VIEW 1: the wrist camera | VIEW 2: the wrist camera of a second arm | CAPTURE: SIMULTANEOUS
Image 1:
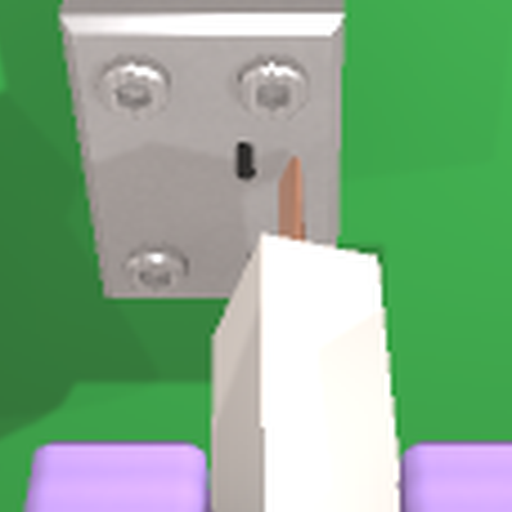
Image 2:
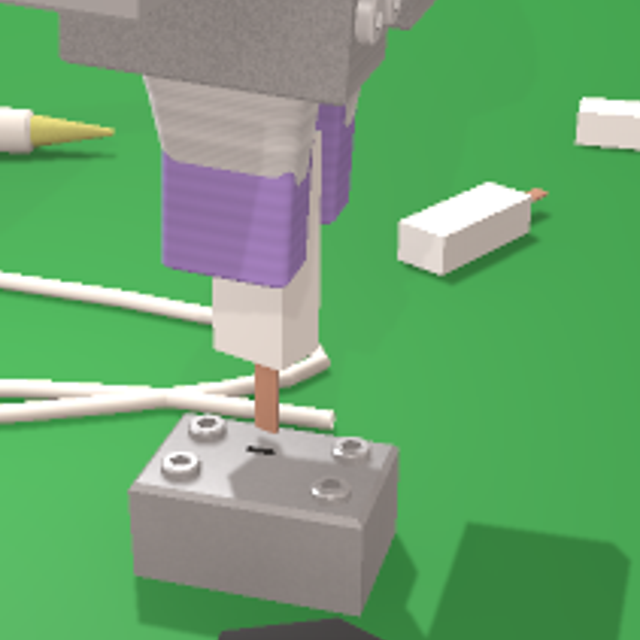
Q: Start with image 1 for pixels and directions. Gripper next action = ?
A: Twist the grasped component 18.8 degrees counterclockwise, as seen from its rear end. Shift the grasped component 3.5 mm left. Then push it straight in.
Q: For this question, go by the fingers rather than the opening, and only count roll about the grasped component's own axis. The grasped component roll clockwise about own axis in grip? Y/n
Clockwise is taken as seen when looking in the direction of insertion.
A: yes
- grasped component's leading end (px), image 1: (289, 172)
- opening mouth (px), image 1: (245, 161)
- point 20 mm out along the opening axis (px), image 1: (234, 376)
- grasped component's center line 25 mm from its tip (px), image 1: (299, 460)
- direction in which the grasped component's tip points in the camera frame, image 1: [-0.03, -0.64, 0.77]
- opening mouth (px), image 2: (260, 450)
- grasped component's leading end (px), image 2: (266, 429)
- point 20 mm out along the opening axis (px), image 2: (257, 317)
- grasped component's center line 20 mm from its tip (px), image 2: (265, 294)
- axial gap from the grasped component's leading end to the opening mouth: 1.4 mm
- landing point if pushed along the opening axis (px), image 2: (266, 437)
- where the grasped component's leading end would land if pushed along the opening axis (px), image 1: (289, 160)
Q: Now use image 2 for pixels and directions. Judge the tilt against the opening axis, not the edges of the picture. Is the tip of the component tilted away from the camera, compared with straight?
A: No
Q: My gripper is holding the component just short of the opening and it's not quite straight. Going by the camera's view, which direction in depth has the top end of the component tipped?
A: Away from the camera
